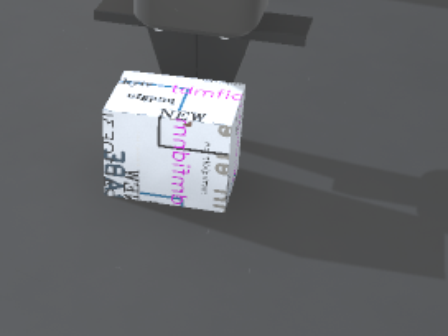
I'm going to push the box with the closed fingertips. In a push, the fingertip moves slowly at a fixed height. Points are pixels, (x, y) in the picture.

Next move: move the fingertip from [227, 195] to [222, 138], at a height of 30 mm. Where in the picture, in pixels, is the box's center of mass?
[173, 140]

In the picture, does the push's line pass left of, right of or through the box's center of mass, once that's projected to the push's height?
Right of it

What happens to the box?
It slides, and turns counterclockwise by about 25° (seen from above).
